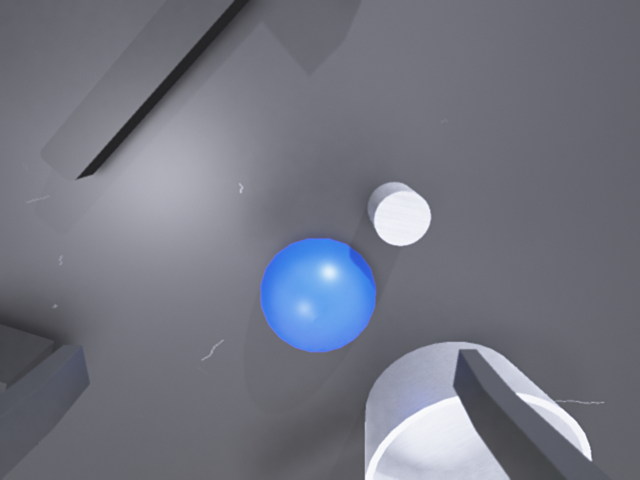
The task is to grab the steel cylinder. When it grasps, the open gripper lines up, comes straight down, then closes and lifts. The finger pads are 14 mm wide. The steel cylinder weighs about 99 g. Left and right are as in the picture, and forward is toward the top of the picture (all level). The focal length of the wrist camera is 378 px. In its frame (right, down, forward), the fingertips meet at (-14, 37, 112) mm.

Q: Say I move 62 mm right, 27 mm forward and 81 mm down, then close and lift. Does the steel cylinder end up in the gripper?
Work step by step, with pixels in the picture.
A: Open fingertips: (302, 206) and (528, 211)
Their height above the table: 19 mm
Way in: clear.
The fingers overlap it by 4 mm from their tips.
Width at the pads: 25 mm
Once gripped, the pads press on it head-on.
Weight: about 99 g
Center of mass: (397, 212), 4 mm horizontally from the middle of where it's gripped
The pads can hold that.
Answer: Yes.
